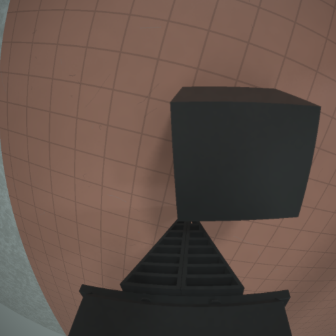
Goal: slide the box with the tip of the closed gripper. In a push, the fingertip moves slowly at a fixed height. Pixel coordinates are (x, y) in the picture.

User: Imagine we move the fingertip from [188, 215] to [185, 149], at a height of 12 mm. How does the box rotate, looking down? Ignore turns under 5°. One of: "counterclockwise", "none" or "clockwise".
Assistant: clockwise
